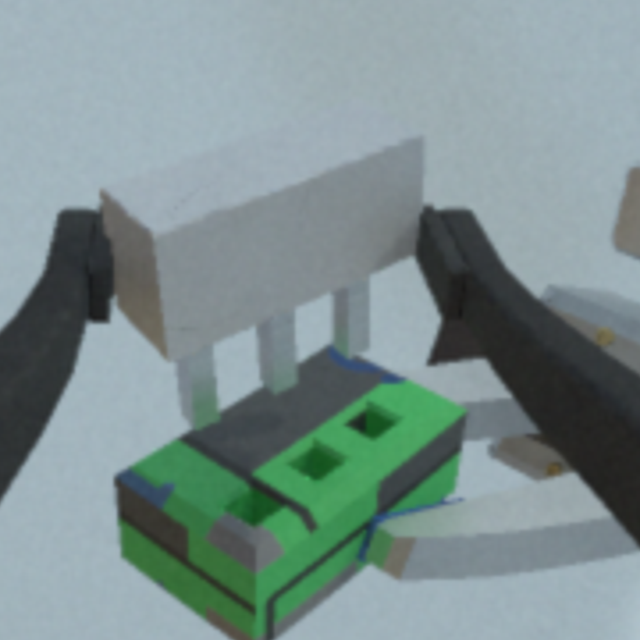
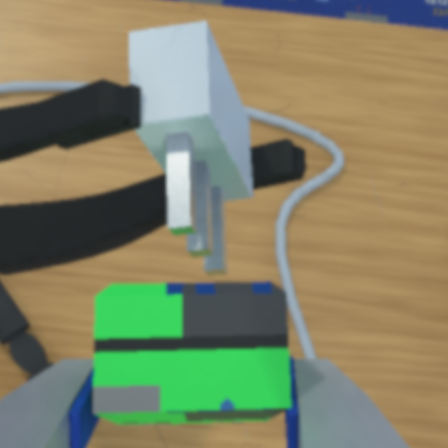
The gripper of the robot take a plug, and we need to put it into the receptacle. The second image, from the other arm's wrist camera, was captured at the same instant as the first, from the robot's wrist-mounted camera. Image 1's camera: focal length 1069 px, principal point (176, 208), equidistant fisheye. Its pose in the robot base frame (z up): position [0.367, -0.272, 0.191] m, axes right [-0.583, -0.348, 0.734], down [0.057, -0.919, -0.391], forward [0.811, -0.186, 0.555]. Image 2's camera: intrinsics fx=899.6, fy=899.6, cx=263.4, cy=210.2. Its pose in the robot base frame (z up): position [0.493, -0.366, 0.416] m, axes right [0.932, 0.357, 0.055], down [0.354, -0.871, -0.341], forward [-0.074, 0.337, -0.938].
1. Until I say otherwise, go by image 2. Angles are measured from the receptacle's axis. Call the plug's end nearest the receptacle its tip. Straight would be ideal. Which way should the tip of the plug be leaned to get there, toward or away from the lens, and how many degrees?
Away from the lens, 5°
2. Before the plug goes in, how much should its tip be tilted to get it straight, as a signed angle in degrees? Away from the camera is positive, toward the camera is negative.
+5°
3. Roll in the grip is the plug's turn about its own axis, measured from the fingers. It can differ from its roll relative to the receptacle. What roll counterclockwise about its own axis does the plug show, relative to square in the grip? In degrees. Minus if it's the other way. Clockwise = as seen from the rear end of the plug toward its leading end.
30
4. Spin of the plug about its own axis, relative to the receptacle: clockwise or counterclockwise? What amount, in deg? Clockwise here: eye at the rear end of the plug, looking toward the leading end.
clockwise, 14°
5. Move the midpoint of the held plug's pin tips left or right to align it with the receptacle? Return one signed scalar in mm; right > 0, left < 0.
-6.9
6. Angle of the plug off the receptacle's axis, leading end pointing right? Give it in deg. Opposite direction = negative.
1
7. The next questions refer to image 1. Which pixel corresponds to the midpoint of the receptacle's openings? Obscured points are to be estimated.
(315, 459)
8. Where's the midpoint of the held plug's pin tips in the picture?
(278, 381)
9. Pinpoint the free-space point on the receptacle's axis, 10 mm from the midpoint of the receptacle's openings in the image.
(318, 400)
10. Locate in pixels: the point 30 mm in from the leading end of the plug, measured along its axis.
(268, 184)
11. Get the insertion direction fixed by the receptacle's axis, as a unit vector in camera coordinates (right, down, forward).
[0.03, 0.90, 0.44]
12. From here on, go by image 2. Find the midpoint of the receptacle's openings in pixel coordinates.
(159, 310)
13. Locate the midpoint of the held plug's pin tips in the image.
(200, 253)
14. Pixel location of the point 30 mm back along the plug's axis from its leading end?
(195, 95)
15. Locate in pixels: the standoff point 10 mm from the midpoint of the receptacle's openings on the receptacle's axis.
(159, 251)
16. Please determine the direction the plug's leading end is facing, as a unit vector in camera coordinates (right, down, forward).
[0.05, 0.93, -0.35]
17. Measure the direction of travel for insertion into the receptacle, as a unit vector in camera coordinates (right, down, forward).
[0.03, 0.96, -0.26]
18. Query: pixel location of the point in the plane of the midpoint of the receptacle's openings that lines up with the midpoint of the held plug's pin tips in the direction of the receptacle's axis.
(201, 309)
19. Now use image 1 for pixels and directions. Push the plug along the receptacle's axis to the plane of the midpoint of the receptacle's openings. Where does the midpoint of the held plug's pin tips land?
(277, 438)
